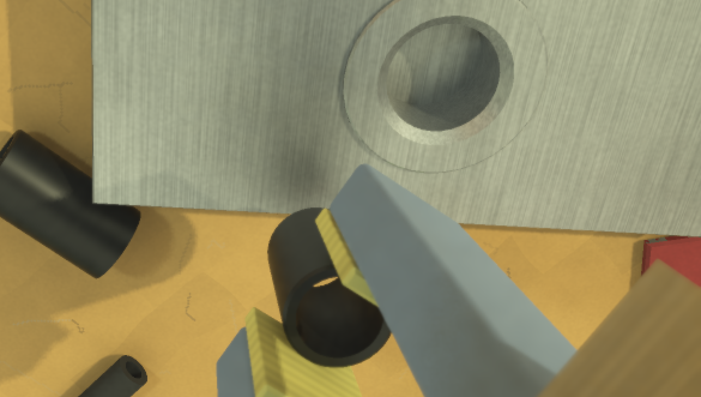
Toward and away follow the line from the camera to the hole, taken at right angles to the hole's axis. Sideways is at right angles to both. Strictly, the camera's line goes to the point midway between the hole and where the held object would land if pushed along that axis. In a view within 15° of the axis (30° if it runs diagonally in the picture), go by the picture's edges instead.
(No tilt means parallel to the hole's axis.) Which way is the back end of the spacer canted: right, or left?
It's canted right.
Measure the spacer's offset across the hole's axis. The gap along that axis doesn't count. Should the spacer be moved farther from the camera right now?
No
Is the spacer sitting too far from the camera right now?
Yes
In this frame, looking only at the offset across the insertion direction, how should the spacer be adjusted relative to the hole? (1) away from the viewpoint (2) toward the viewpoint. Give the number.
2
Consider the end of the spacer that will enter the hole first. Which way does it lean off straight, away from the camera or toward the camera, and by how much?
Away from the camera, 10°
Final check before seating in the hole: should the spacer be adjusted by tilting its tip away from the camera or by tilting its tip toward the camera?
It should be adjusted by tilting its tip 10° toward the camera.
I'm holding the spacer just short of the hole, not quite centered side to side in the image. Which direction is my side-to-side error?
Leftward.
